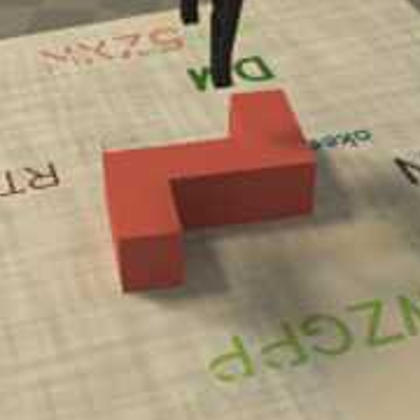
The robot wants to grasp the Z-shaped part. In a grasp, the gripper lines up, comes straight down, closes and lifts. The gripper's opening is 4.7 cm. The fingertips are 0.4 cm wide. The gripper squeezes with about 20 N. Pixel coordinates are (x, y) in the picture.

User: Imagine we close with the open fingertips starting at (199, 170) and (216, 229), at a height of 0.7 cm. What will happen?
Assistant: It's held firmly, and lifts cleanly.
